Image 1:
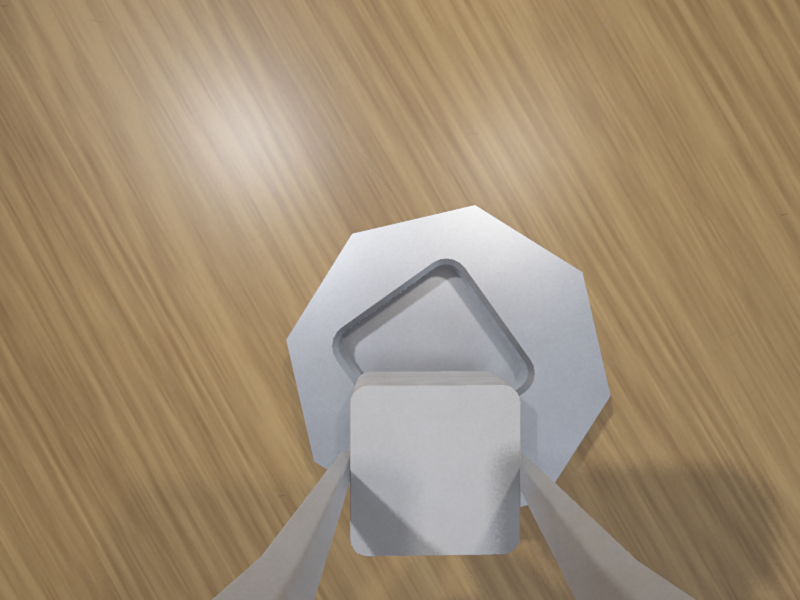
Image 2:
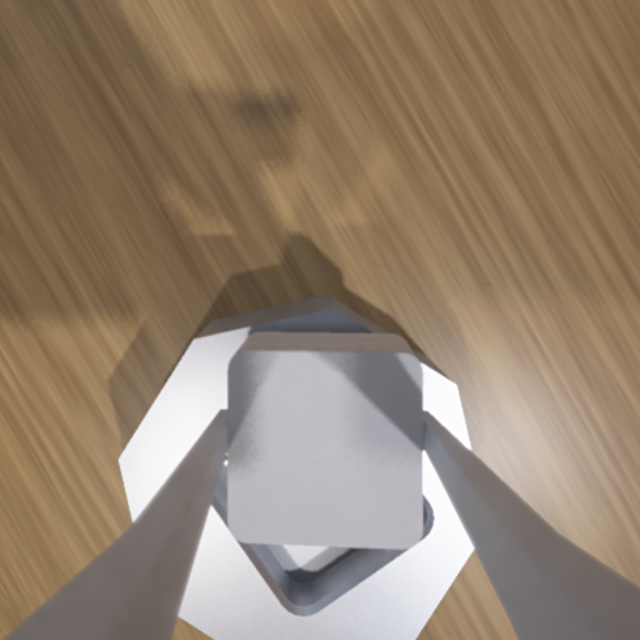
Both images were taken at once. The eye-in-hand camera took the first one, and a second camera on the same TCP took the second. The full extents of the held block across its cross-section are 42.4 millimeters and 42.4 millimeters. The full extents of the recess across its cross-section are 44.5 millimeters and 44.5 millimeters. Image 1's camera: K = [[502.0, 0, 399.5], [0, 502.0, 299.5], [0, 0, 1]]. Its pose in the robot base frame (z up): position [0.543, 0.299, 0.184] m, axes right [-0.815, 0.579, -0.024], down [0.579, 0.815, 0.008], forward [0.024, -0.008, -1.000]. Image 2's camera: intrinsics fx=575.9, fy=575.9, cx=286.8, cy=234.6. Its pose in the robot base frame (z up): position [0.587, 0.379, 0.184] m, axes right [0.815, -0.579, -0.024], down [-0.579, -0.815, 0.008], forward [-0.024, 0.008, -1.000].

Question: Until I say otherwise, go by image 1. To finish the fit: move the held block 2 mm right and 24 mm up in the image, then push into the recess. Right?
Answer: No. Swing the held block's rear end 3° left, pivoting on its leading end. Twist it 35° counterclockwise, as seen from its rear end. Then make that move, and guide it straight in.
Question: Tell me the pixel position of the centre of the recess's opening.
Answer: [432, 359]
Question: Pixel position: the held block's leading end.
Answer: [427, 443]
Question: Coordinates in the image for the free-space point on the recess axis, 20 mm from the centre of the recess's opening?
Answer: [436, 369]
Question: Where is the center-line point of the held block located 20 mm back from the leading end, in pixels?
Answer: [434, 466]
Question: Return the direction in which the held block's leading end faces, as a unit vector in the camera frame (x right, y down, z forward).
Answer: [-0.03, -0.01, 1.00]
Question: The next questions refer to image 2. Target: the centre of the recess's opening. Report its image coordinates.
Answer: [318, 501]
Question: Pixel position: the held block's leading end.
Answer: [325, 414]
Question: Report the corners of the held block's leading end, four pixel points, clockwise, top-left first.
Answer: [243, 331], [408, 333], [408, 500], [243, 494]
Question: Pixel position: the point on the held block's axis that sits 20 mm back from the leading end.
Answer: [324, 443]
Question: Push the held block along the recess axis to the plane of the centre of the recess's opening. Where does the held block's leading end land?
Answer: [324, 410]
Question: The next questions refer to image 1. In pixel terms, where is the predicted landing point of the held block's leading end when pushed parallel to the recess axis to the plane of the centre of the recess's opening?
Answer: [427, 439]
